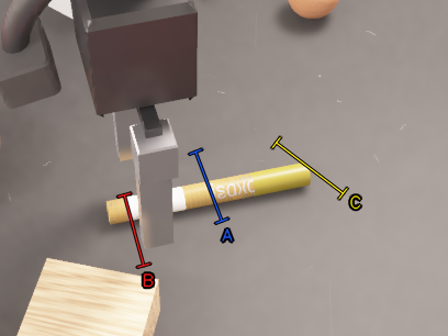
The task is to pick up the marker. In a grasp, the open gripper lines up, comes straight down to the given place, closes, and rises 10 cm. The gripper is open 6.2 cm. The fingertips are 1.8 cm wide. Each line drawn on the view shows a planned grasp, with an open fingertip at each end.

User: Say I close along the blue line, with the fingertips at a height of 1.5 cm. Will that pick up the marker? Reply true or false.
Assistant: false
